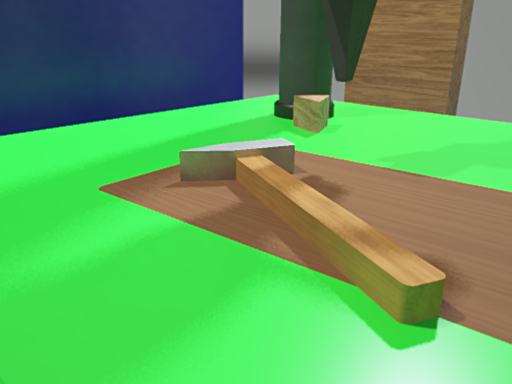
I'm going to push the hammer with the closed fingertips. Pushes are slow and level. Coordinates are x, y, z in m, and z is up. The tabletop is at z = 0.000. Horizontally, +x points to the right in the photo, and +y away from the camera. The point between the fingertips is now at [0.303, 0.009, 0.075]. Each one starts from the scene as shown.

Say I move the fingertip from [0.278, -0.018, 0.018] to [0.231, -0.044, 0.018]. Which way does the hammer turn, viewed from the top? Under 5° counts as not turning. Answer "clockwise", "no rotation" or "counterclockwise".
no rotation

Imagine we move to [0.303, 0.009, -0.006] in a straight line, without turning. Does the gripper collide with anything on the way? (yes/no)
yes

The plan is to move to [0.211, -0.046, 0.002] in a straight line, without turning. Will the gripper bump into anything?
Yes.

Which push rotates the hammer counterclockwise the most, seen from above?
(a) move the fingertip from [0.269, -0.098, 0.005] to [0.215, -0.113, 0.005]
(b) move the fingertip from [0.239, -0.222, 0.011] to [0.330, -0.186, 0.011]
(b)

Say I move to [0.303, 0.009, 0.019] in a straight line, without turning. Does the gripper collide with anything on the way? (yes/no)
no
